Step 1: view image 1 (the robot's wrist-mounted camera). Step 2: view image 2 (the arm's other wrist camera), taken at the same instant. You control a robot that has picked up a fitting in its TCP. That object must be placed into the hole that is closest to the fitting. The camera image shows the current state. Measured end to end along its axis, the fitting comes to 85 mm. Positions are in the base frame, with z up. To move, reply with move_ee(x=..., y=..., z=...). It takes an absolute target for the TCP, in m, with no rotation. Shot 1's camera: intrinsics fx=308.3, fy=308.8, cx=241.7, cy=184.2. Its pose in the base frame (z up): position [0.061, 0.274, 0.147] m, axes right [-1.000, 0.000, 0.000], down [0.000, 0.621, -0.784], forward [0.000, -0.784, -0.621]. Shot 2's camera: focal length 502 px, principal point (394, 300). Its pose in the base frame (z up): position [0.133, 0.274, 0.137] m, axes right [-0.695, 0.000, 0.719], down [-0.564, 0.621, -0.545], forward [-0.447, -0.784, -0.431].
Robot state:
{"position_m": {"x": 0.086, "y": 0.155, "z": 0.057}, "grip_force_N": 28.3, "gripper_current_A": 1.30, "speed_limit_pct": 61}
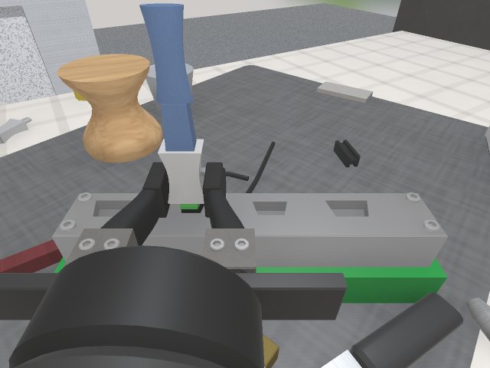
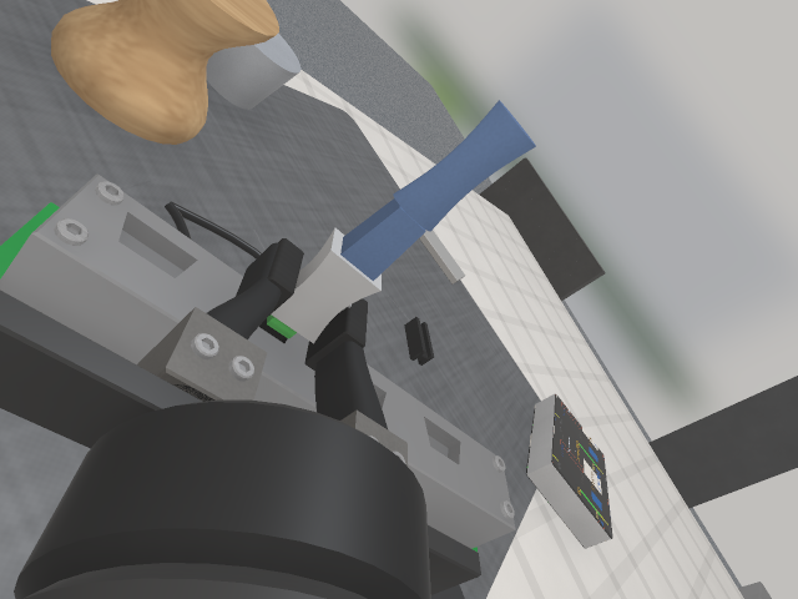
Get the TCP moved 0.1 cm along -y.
move_ee(x=0.086, y=0.154, z=0.057)
